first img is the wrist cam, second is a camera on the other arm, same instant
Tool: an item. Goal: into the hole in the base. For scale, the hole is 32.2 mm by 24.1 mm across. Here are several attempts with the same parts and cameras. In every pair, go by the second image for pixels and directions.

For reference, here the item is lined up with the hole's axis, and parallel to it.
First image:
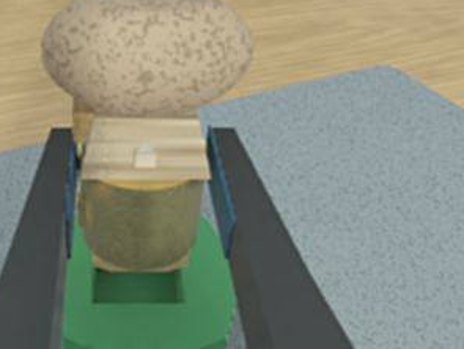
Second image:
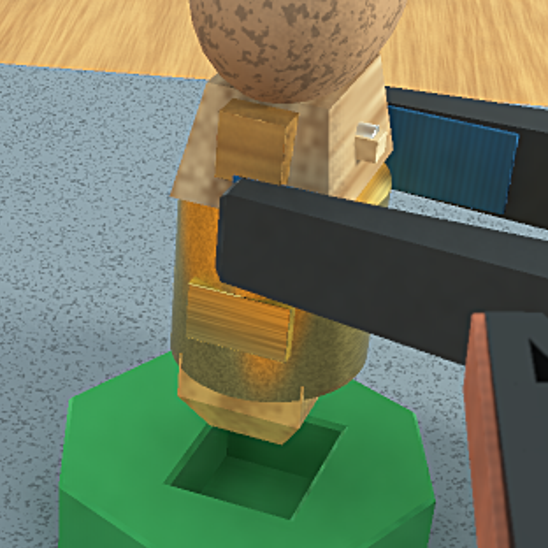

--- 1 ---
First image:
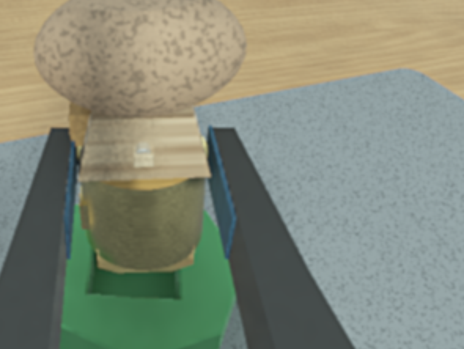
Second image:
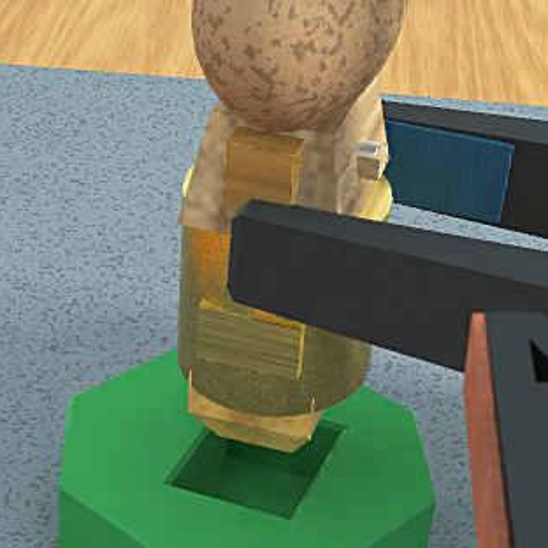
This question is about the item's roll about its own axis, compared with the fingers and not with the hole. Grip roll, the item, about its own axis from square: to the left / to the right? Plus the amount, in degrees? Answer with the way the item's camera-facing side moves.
0.0 degrees

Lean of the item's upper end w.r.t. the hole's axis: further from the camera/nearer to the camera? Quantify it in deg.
Nearer, 2.7 degrees

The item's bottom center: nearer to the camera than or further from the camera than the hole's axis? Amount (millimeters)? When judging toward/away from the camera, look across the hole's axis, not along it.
Further, 3.1 mm

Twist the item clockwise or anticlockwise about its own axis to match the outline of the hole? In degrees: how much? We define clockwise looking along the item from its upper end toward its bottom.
Clockwise, 3.5 degrees

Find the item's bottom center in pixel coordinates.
(269, 415)

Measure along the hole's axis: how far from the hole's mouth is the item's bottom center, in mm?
7.0 mm

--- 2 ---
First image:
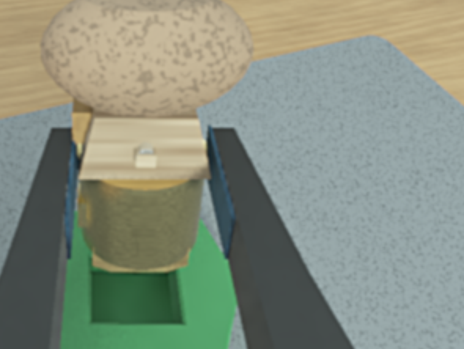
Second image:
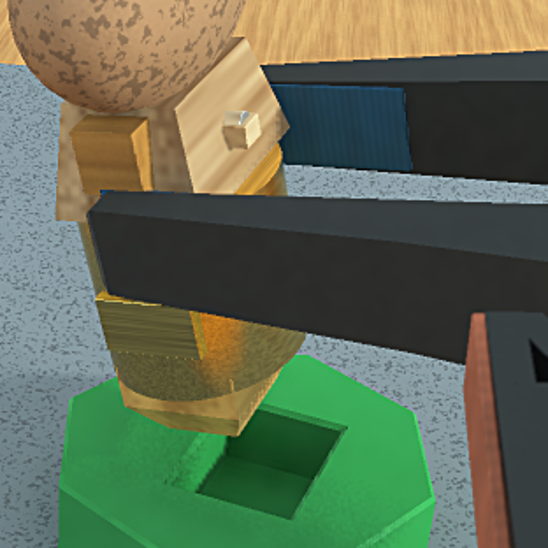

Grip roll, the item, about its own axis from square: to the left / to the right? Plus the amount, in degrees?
0.0 degrees

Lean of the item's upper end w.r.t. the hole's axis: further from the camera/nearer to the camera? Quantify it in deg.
Nearer, 1.7 degrees

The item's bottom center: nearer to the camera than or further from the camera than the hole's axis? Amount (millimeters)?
Further, 2.6 mm

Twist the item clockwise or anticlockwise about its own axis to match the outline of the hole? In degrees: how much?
Anticlockwise, 2.7 degrees

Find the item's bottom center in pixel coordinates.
(223, 403)

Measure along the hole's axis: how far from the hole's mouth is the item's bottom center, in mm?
9.4 mm

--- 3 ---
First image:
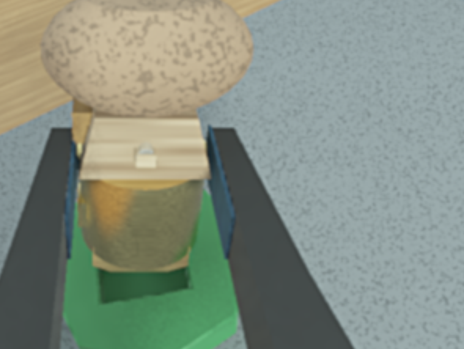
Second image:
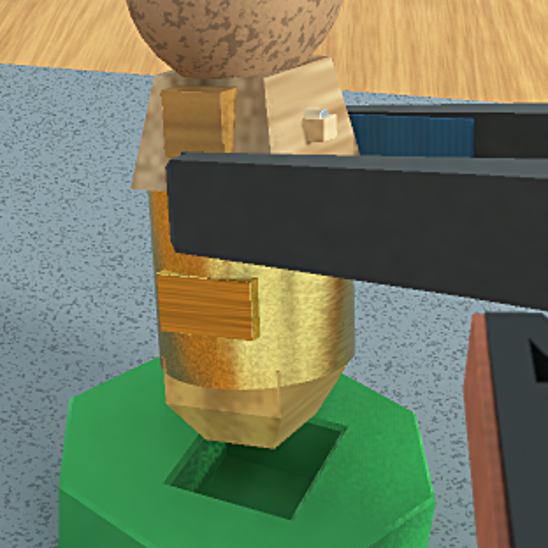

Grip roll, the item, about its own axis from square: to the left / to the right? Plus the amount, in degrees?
0.0 degrees

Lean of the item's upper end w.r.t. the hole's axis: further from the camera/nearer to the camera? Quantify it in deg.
Further, 13.1 degrees

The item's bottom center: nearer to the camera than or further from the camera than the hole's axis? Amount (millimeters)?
Nearer, 0.1 mm

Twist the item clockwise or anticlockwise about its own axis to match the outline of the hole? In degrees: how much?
Anticlockwise, 5.6 degrees

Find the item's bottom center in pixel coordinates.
(261, 426)

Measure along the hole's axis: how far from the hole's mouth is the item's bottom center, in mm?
6.6 mm
